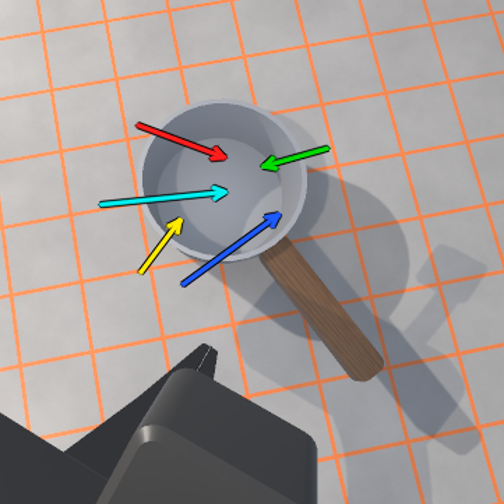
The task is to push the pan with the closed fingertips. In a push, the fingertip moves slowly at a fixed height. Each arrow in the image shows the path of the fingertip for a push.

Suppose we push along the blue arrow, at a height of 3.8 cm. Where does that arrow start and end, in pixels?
From (183, 284) to (278, 215)

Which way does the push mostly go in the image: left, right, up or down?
right

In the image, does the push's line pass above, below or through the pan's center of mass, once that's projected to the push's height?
Below it

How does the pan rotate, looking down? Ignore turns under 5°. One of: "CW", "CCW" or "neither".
CCW
